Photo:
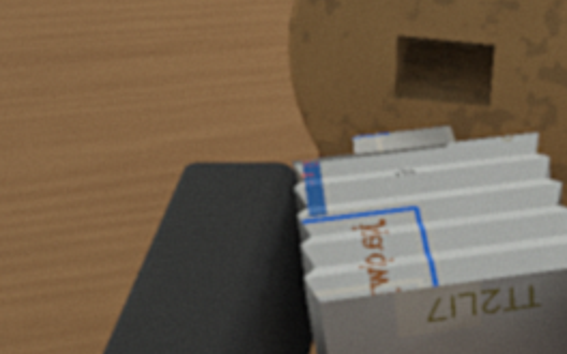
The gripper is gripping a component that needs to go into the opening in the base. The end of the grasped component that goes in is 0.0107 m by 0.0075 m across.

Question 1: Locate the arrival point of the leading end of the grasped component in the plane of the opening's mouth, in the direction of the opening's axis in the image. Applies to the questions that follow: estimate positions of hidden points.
[412, 118]

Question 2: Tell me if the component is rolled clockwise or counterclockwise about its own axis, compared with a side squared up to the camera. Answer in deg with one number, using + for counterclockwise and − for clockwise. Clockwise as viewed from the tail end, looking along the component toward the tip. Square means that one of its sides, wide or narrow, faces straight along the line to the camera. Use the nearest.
-9

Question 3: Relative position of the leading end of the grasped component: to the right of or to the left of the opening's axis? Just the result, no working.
Left

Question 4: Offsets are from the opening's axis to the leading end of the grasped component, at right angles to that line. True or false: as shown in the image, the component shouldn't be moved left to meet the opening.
True

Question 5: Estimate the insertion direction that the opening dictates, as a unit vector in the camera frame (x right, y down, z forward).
[-0.01, -0.57, 0.82]

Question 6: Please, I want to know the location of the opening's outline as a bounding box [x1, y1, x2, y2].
[394, 35, 495, 107]

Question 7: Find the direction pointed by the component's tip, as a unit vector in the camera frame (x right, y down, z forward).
[-0.23, -0.56, 0.79]

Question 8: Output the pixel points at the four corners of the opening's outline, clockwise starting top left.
[396, 35], [495, 44], [490, 107], [394, 98]

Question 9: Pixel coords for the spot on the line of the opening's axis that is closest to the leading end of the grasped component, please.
[437, 110]

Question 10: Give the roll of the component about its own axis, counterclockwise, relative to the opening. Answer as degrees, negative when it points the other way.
+6

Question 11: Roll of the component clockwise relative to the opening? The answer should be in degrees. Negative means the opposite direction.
-6

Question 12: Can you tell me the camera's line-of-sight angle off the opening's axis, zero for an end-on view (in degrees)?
25

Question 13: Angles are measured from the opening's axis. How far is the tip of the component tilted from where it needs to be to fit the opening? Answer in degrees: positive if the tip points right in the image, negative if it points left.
-13°

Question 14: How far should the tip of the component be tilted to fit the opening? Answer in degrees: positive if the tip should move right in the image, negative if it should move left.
+13°

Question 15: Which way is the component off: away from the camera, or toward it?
away

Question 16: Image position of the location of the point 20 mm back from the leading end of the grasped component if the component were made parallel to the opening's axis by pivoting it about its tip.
[383, 259]

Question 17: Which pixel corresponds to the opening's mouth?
[444, 71]

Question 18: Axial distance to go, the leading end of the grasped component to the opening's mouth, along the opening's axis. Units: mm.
10 mm

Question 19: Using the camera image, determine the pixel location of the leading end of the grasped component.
[404, 159]
